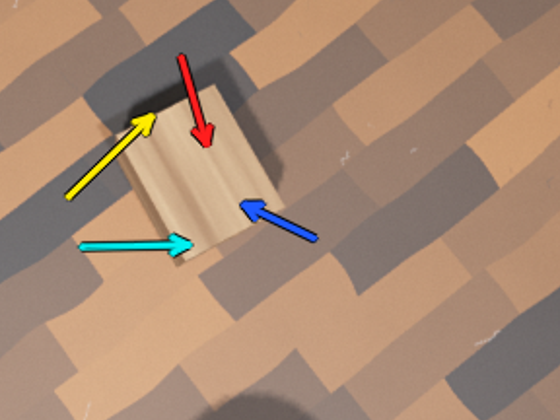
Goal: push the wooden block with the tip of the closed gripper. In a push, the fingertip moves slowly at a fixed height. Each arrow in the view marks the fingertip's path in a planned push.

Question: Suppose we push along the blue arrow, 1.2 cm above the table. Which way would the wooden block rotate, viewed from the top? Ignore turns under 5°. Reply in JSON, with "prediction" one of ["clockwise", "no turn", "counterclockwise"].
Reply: {"prediction": "no turn"}
